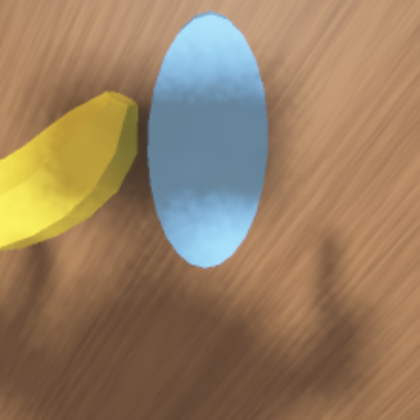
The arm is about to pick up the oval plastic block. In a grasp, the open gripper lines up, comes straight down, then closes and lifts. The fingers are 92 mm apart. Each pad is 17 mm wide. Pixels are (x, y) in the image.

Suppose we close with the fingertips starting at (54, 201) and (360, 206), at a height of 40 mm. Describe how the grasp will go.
The fingers miss it, and close on air.
